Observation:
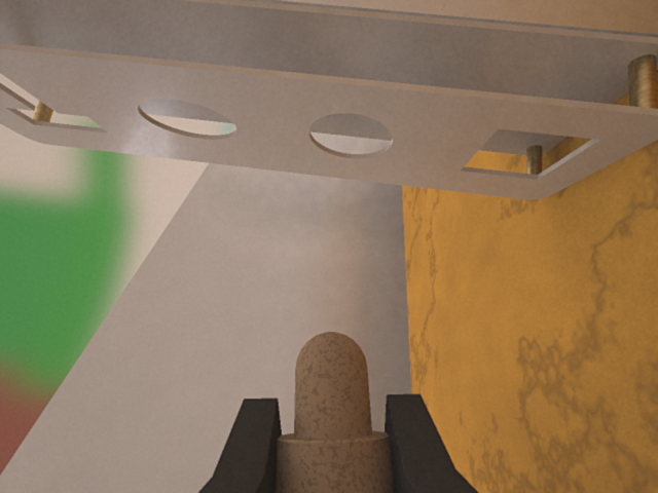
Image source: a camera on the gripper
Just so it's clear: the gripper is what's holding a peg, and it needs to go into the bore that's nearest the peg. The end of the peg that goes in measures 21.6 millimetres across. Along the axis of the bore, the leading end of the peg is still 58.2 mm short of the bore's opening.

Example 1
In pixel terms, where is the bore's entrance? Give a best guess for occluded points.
(350, 138)

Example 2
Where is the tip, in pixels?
(330, 333)

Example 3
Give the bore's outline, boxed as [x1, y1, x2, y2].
[308, 113, 392, 158]

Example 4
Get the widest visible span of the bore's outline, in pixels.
84 px

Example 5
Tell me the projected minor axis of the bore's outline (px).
44 px

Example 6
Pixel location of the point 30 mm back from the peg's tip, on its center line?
(333, 444)

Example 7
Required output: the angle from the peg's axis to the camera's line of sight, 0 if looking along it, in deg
79°

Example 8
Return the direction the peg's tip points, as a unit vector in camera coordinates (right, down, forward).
[-0.03, -0.90, 0.44]

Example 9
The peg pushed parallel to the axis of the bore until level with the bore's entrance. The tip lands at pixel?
(352, 162)

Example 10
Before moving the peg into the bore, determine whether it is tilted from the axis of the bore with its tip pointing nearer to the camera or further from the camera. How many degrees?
Further, 16°

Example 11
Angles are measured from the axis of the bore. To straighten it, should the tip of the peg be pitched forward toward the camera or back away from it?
The tip should be pitched forward toward the camera.

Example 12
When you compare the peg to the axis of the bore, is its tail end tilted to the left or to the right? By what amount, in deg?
Right, 9°

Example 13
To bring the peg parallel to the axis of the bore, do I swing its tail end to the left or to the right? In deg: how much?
Left, 9°

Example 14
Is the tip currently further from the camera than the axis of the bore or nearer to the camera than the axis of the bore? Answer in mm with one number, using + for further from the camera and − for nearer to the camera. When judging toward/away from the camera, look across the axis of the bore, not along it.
15.4
